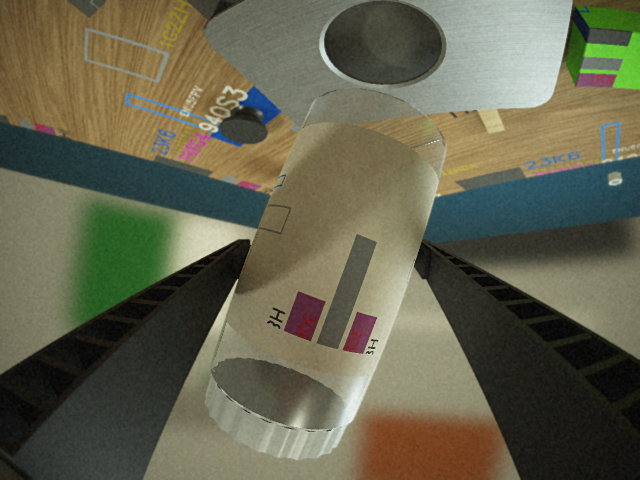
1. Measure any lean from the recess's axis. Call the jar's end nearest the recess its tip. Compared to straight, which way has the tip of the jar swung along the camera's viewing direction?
Toward the camera

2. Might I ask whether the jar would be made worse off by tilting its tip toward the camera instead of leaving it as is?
Yes

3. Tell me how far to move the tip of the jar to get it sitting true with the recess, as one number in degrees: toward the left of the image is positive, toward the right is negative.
16°

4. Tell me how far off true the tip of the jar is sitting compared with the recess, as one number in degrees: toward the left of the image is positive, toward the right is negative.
-16°

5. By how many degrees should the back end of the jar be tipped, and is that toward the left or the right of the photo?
16°, toward the right.

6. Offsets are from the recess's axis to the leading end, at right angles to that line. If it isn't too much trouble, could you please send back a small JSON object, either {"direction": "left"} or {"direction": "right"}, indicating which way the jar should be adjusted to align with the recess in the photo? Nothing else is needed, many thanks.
{"direction": "right"}

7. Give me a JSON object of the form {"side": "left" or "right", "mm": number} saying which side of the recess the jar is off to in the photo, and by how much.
{"side": "left", "mm": 3}

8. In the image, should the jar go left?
No
